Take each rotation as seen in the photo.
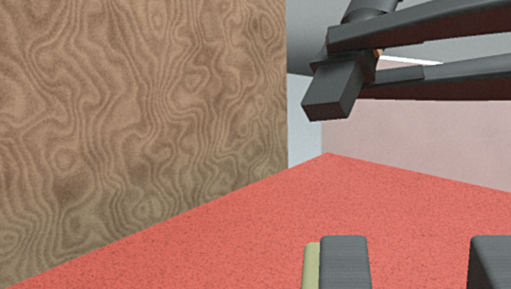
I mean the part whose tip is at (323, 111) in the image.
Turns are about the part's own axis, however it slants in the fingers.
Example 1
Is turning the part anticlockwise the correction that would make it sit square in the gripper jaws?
No

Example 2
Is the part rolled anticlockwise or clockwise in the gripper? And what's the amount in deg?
15° anticlockwise
